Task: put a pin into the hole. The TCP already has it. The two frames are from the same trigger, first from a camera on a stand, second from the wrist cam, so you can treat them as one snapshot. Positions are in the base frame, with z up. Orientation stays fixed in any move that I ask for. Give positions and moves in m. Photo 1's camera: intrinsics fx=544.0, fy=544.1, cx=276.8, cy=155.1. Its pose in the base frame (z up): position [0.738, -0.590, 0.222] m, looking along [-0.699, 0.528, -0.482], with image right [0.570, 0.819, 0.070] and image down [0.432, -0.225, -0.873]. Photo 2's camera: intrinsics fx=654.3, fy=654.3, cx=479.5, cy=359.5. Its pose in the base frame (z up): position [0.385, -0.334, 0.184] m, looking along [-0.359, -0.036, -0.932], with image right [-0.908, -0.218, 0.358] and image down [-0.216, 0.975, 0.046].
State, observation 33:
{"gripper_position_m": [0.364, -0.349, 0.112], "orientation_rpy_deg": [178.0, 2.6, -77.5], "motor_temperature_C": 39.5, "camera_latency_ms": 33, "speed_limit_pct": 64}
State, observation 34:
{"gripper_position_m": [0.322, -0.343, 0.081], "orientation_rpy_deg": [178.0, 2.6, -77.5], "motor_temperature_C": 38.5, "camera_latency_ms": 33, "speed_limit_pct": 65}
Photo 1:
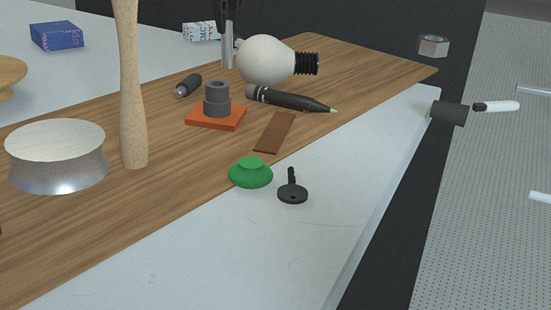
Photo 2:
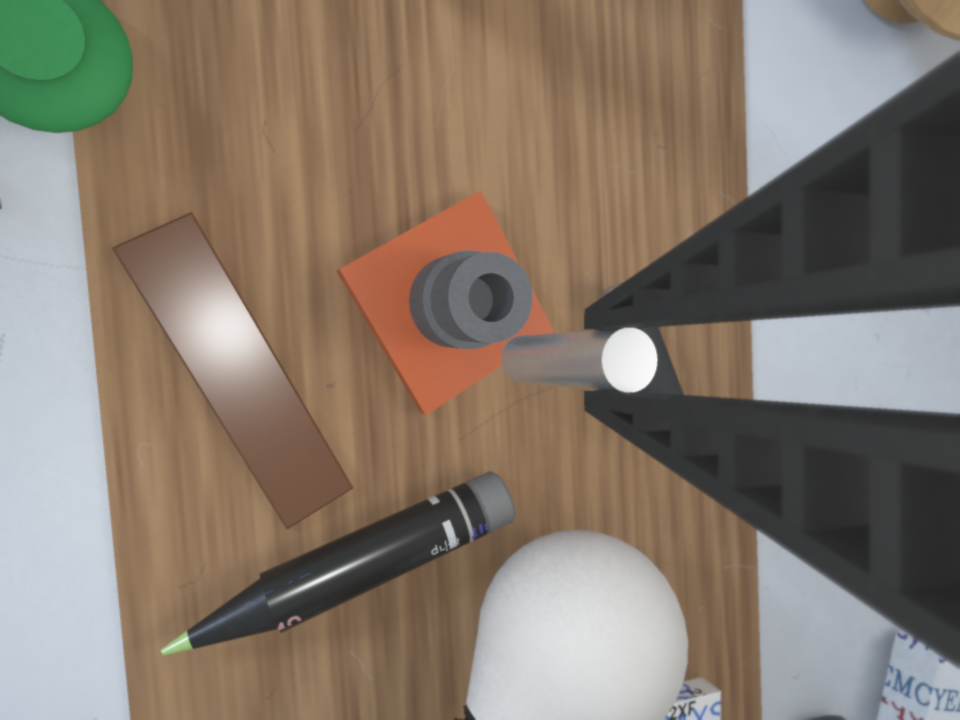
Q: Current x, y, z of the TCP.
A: [0.322, -0.343, 0.081]

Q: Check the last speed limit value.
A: 65%

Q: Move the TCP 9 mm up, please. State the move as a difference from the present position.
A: [0.000, 0.000, 0.009]
